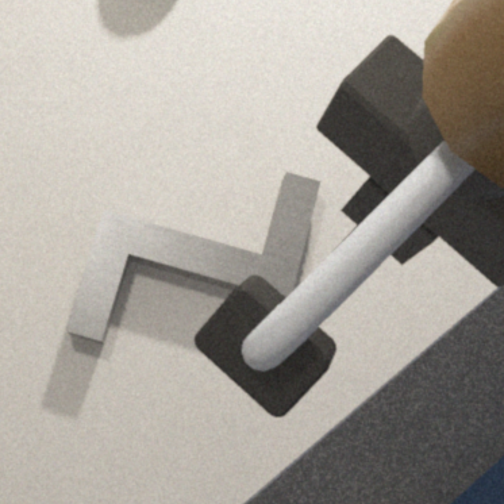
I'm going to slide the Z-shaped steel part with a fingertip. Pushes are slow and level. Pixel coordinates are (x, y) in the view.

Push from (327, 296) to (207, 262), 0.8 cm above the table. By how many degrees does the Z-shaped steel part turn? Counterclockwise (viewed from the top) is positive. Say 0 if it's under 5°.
0
